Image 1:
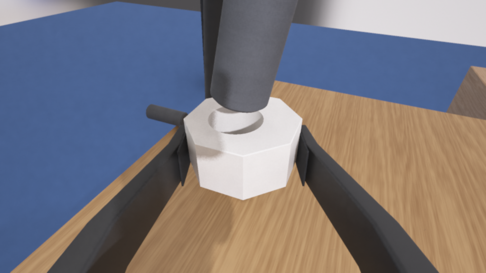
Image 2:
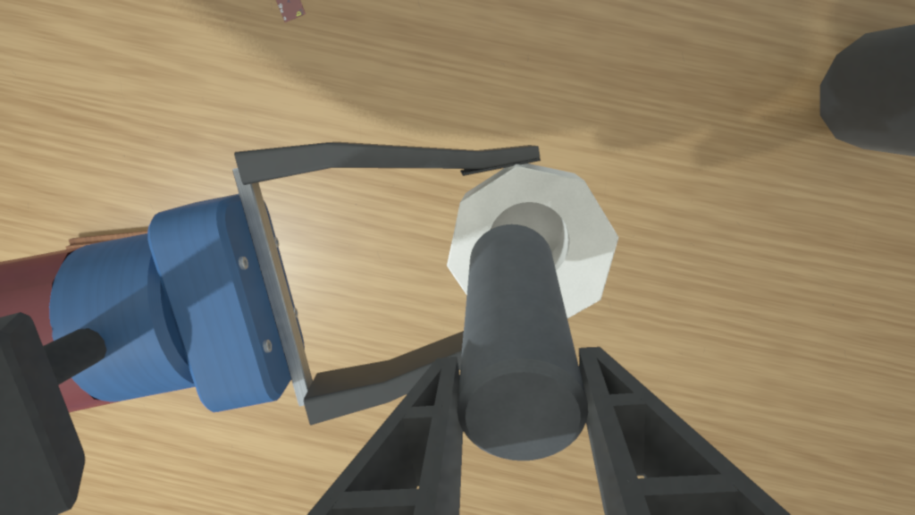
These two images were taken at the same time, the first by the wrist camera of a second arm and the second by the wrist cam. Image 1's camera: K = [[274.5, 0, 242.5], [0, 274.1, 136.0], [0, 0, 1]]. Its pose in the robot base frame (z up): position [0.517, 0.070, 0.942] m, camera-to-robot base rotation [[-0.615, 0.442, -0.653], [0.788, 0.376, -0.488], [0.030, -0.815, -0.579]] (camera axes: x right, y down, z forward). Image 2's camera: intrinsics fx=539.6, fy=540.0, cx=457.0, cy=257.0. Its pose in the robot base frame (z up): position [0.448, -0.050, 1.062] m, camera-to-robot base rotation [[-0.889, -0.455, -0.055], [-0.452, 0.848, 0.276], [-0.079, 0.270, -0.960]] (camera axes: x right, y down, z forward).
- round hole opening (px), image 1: (235, 118)
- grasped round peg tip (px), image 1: (238, 99)
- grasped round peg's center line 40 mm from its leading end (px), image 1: (257, 14)
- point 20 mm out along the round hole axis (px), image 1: (235, 85)
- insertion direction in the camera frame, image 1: [0.00, 0.81, 0.58]
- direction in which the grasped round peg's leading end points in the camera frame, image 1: [-0.20, 0.79, 0.58]
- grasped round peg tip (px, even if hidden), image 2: (510, 260)
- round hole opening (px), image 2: (528, 242)
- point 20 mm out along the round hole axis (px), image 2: (531, 254)
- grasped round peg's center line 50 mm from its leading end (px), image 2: (516, 340)
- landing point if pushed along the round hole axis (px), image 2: (510, 250)
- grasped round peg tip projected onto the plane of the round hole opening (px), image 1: (239, 125)

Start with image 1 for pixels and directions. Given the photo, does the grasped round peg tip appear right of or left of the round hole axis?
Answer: right

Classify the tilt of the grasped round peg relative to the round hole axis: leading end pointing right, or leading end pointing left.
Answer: left

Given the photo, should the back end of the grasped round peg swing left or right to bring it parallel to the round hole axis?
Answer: left

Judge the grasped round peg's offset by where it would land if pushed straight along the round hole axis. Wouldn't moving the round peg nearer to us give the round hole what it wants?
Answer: No

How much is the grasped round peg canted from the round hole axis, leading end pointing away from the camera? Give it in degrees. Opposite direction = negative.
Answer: 1
